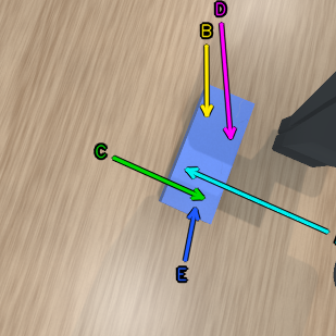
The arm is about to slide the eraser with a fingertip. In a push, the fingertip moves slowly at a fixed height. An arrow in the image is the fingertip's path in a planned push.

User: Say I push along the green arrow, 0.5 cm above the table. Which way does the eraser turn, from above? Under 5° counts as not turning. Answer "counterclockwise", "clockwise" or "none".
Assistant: counterclockwise
